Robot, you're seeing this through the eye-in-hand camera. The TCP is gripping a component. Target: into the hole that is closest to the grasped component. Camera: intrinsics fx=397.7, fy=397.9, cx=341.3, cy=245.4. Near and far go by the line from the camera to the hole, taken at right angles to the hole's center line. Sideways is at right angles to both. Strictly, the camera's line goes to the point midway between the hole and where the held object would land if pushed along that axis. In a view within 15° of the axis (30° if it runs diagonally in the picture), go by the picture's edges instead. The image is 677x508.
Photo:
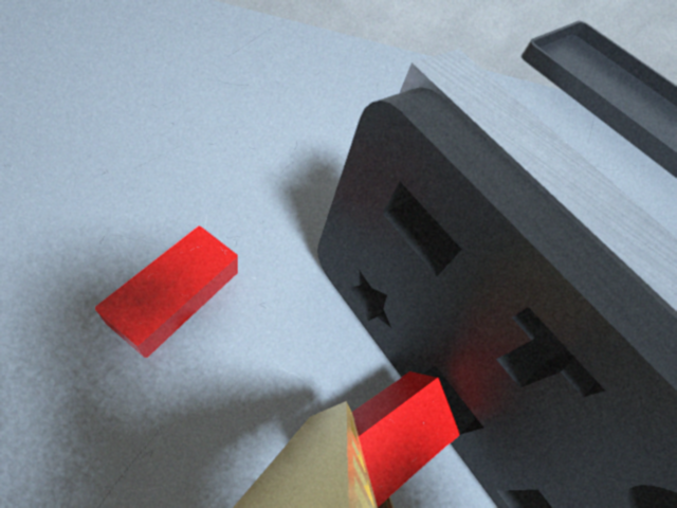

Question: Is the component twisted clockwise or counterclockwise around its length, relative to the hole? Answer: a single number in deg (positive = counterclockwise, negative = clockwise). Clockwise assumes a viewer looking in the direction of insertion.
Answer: -27

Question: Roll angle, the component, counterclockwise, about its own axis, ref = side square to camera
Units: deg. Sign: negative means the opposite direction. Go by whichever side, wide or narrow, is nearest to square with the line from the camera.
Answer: -32

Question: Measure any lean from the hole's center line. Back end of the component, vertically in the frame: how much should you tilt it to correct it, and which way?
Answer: 3°, down

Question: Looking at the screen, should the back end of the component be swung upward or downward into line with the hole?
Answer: downward

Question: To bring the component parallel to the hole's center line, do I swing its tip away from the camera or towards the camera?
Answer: towards

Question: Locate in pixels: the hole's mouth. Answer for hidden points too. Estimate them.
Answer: [447, 401]

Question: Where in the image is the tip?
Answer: [435, 400]

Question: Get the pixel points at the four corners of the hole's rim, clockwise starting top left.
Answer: [416, 378], [435, 365], [484, 428], [459, 435]

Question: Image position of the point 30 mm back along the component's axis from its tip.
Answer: [368, 452]

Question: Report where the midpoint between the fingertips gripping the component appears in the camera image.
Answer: [350, 455]

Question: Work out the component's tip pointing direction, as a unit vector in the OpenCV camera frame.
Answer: [0.80, -0.34, 0.49]

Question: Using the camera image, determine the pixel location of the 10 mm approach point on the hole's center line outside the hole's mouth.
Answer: [428, 418]

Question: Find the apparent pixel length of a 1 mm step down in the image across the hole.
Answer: 3.2

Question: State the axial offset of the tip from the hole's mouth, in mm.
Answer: 3 mm

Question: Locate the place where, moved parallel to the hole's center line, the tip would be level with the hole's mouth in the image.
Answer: [441, 395]
